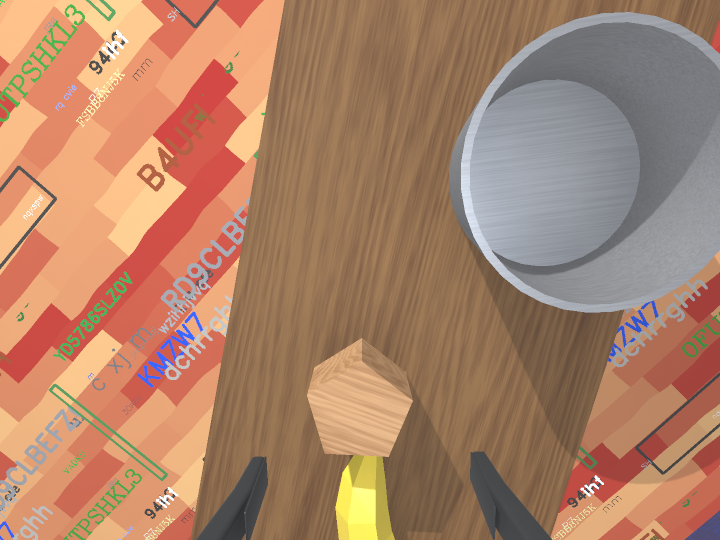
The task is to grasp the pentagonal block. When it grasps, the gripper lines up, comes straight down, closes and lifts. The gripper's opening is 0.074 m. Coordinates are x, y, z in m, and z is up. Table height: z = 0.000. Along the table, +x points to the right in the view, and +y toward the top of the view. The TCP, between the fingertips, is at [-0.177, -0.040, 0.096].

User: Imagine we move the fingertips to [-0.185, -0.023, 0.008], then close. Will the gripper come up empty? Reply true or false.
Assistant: true

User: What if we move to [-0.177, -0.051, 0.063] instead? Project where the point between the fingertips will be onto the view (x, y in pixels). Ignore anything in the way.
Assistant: [367, 447]

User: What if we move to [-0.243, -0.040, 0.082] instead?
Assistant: [201, 446]

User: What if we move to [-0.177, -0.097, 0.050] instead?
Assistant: [366, 519]

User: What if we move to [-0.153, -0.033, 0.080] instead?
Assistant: [428, 427]

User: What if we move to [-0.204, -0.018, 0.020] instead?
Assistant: [314, 342]

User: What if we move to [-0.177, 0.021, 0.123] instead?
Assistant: [370, 328]

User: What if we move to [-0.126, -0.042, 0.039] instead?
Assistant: [471, 402]
